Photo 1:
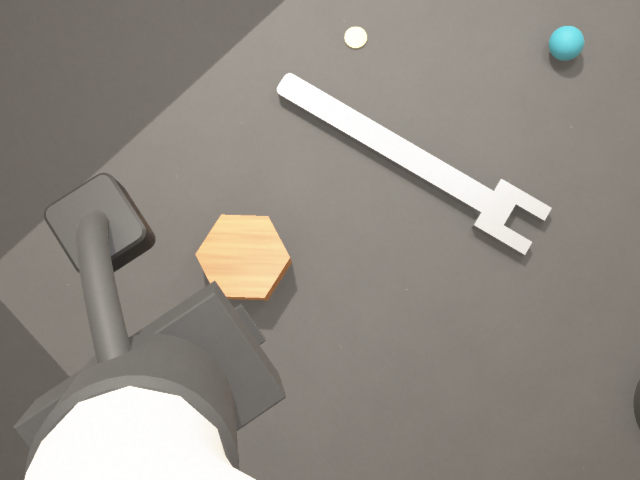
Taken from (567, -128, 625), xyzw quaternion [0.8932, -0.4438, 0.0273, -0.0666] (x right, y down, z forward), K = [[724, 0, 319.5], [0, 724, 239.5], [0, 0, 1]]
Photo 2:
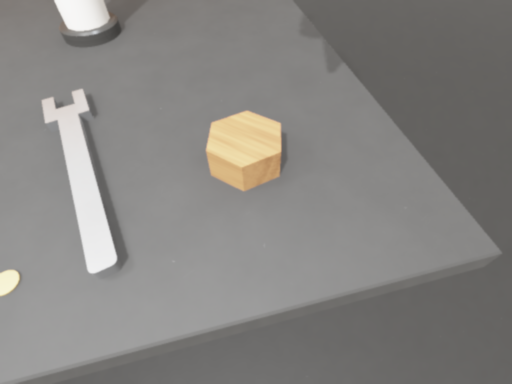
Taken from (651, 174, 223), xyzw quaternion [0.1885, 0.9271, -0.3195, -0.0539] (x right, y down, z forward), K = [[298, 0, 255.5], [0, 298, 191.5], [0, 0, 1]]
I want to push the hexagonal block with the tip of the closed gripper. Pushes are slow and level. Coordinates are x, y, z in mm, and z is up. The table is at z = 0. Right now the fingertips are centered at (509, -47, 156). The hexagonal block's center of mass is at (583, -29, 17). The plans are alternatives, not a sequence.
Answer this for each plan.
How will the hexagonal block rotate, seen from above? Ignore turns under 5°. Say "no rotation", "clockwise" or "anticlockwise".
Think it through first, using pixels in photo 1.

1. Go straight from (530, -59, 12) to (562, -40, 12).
Center of mass: (244, 258)
Path: (235, 330) to (241, 286)
Looking along the push, its line passes 1 mm left of the center of mass.
That leaves almost no lever to turn it.
Answer: no rotation

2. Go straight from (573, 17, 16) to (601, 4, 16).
Center of mass: (244, 258)
Path: (196, 235) to (228, 219)
Looking along the push, its line passes 37 mm left of the center of mass.
Pushing on the left turns it clockwise.
Answer: clockwise

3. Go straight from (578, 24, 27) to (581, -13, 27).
Center of mass: (244, 258)
Path: (190, 224) to (227, 247)
The line of the push goes through the center of mass.
That leaves almost no lever to turn it.
Answer: no rotation

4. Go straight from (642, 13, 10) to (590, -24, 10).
Center of mass: (244, 258)
Path: (250, 176) to (246, 249)
The line of the push goes through the center of mass.
That leaves almost no lever to turn it.
Answer: no rotation

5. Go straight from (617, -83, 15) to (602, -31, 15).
Center of mass: (244, 258)
Path: (320, 264) to (261, 242)
Looking along the push, its line passes 18 mm right of the center of mass.
Pushing on the right turns it counterclockwise.
Answer: anticlockwise

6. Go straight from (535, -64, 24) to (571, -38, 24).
Center of mass: (244, 258)
Path: (242, 329) to (244, 274)
Looking along the push, its line passes 1 mm right of the center of mass.
That leaves almost no lever to turn it.
Answer: no rotation
